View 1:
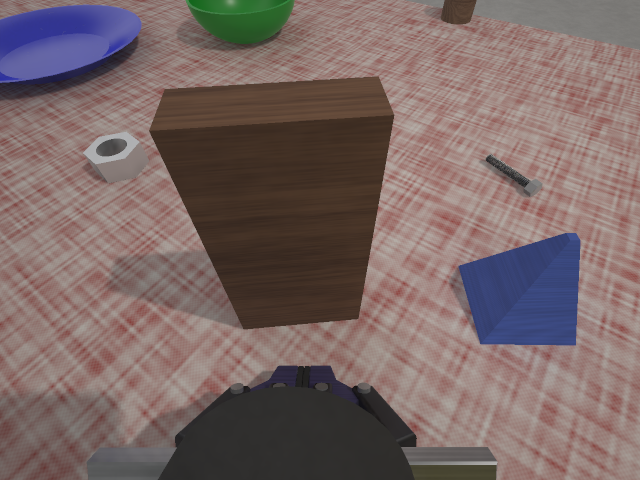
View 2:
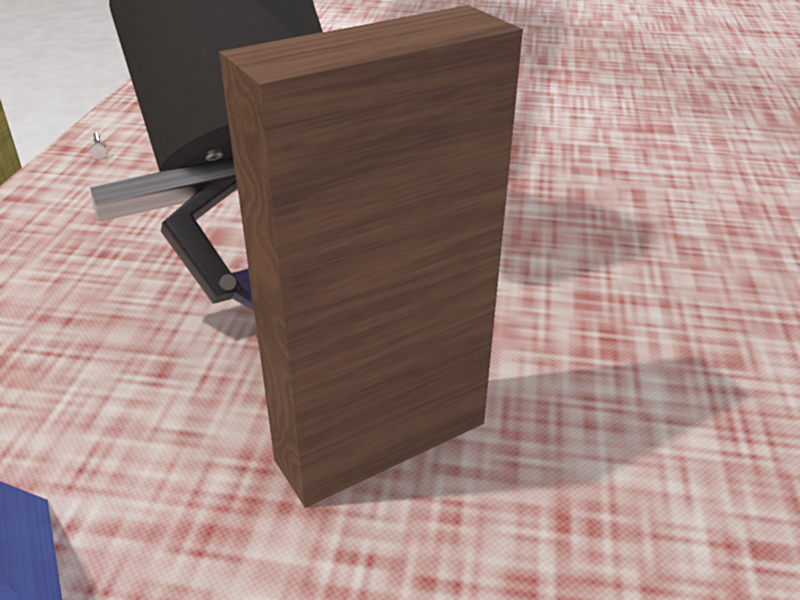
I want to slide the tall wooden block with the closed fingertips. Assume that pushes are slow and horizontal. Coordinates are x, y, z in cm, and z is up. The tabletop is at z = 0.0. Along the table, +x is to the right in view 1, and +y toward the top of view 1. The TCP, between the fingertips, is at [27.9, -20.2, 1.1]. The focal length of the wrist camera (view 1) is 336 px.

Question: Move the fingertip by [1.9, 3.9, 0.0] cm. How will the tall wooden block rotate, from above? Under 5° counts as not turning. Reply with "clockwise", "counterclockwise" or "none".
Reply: counterclockwise

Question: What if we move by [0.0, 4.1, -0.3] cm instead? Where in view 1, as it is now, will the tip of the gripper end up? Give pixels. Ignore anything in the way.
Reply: [306, 293]
